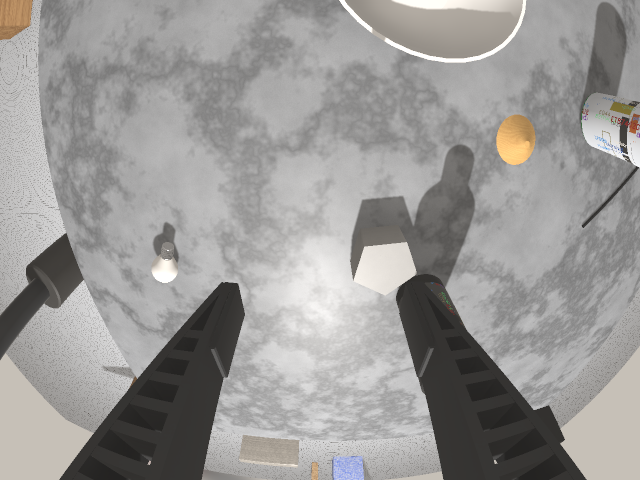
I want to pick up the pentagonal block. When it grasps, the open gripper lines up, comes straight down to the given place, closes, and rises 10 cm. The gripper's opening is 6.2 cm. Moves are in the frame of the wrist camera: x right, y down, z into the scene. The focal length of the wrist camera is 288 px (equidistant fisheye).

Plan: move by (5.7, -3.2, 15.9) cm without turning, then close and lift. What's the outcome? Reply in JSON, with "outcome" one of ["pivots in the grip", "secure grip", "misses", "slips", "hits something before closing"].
{"outcome": "secure grip"}

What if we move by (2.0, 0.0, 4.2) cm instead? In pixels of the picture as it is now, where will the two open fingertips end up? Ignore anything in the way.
(300, 283) and (415, 281)

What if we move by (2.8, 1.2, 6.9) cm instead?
(315, 295) and (412, 293)

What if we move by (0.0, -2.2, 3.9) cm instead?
(261, 241) and (381, 240)

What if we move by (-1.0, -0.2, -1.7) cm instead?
(202, 302) and (388, 303)
